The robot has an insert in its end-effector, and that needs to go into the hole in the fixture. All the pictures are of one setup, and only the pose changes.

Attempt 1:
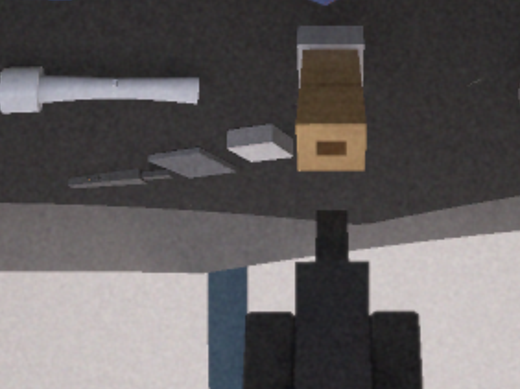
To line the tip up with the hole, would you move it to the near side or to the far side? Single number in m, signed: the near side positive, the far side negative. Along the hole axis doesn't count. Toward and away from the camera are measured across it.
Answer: 0.0000
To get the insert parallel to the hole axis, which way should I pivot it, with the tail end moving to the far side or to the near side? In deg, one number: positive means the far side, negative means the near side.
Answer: 0
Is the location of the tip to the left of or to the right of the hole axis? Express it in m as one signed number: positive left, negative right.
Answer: 0.0000
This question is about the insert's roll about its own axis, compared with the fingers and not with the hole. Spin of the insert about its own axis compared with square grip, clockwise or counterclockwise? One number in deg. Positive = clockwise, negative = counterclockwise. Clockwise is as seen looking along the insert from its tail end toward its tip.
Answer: 0

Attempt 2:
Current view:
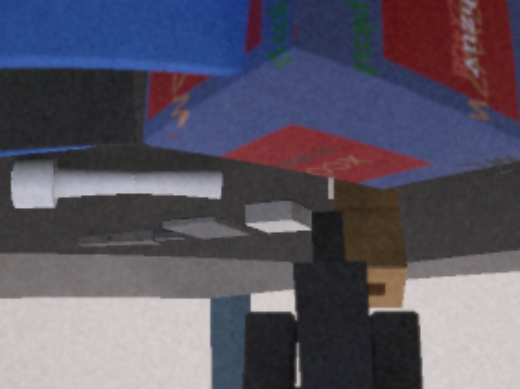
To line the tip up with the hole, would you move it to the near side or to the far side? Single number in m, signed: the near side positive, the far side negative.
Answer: -0.0204
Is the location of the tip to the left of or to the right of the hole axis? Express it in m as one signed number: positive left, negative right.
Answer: +0.0082
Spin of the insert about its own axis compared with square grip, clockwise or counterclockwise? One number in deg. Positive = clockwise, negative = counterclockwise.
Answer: 0

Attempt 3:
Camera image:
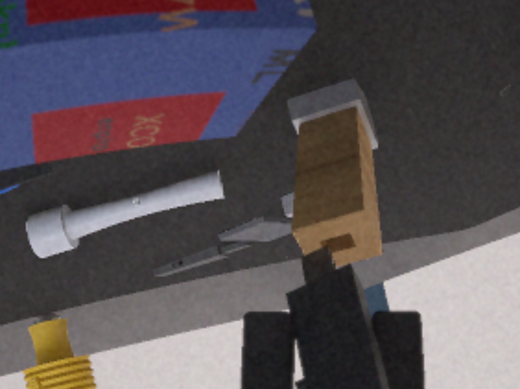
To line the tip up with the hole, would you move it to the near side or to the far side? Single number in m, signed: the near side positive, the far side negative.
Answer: +0.0006
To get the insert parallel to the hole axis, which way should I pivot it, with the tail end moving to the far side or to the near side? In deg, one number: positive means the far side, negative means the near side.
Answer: +20
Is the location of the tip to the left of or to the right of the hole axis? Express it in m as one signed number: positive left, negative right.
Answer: +0.0042
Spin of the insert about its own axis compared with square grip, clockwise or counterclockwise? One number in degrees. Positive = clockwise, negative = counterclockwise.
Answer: -25

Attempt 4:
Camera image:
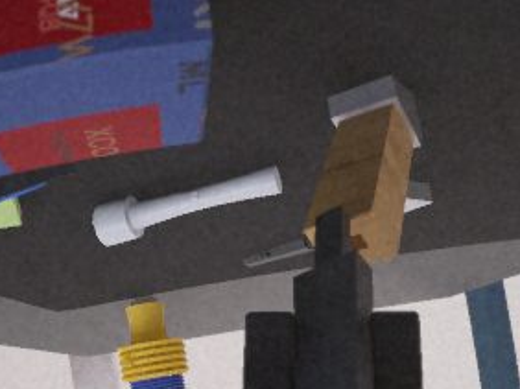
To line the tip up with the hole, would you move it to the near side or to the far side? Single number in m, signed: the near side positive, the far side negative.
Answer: -0.0069
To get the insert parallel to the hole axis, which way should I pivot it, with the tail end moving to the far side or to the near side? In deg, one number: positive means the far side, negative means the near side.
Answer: +3
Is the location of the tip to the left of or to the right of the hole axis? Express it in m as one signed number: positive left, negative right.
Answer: +0.0047
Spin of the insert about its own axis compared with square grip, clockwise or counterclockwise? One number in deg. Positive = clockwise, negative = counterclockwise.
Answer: -31

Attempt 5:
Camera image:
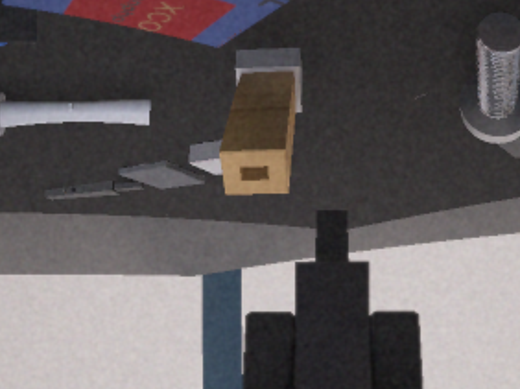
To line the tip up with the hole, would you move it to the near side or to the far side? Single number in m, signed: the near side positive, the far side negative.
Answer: -0.0094
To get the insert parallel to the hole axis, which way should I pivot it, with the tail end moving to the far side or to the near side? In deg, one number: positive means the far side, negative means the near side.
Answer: 0
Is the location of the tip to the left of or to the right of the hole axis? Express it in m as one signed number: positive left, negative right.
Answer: -0.0169
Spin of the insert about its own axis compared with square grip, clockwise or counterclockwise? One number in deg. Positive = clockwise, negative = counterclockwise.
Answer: 0

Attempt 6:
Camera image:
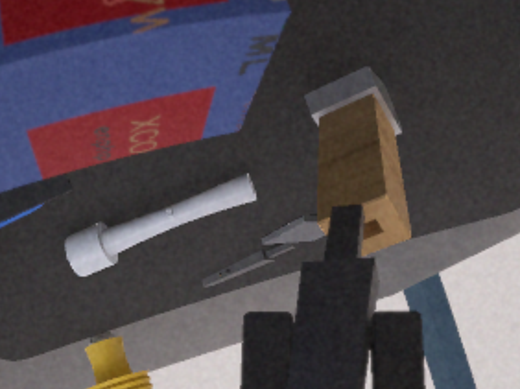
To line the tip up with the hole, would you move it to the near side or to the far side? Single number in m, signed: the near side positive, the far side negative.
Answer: -0.0073
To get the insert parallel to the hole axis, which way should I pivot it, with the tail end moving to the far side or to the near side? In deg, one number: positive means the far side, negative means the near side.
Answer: -2
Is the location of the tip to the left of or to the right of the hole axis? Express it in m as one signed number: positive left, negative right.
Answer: +0.0030
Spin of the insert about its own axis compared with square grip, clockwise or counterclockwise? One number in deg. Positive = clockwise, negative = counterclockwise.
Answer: -11

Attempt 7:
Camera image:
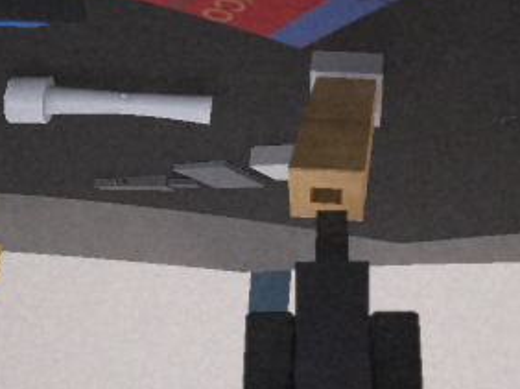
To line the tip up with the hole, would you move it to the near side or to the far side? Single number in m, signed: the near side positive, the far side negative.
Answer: -0.0016
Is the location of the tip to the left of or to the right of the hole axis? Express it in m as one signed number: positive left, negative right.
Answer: -0.0018
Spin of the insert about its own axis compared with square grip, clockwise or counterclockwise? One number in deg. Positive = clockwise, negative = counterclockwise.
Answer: 0

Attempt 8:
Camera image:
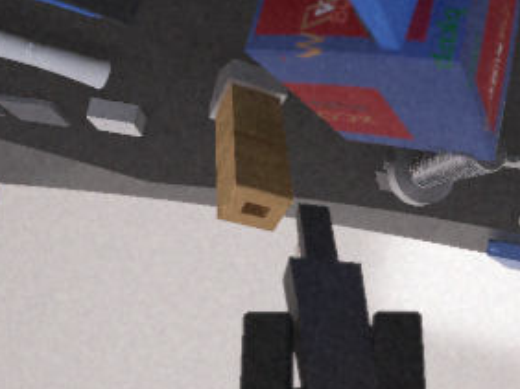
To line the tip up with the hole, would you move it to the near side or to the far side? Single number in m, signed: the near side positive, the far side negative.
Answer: -0.0223
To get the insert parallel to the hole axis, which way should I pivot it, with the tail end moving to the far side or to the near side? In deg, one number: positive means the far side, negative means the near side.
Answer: +5
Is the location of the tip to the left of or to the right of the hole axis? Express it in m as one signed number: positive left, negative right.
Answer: -0.0118
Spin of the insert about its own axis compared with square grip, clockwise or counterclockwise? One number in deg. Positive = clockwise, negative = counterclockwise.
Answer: +15
